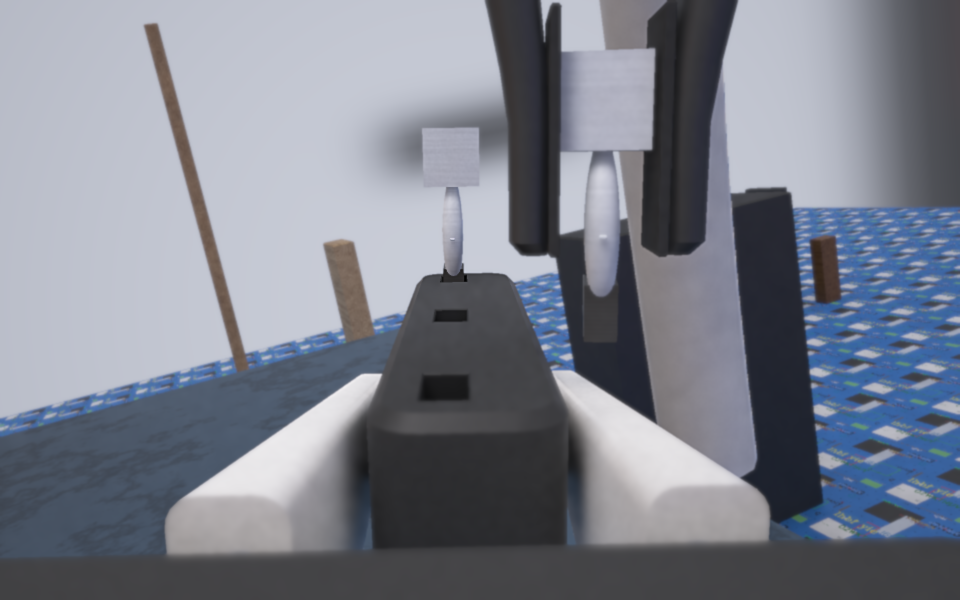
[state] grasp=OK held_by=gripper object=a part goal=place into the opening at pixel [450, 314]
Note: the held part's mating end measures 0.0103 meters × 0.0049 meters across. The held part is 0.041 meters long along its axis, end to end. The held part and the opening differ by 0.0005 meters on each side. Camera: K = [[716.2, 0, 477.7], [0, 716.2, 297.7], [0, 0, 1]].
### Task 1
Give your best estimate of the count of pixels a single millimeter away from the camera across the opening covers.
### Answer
1.2

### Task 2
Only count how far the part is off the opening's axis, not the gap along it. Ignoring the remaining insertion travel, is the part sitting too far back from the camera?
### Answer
No.

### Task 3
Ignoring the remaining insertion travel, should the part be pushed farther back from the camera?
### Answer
Yes.

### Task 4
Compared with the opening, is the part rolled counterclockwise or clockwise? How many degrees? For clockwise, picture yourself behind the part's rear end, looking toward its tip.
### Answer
9° clockwise

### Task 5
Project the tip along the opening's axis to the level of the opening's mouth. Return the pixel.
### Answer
(598, 342)

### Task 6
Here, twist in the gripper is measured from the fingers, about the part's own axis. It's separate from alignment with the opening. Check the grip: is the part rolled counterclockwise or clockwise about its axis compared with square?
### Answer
Clockwise

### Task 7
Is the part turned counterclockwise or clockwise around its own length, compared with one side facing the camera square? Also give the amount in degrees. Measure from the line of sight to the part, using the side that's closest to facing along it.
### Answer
2° counterclockwise

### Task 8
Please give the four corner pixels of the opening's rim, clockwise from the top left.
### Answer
(436, 309), (466, 308), (467, 321), (433, 321)

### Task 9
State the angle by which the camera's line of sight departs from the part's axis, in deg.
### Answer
76

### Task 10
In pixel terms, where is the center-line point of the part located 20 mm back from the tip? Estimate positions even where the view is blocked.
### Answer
(601, 204)

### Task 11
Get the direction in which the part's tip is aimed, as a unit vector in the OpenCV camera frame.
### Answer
[0.01, 0.98, 0.19]

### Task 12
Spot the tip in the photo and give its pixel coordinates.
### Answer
(598, 334)
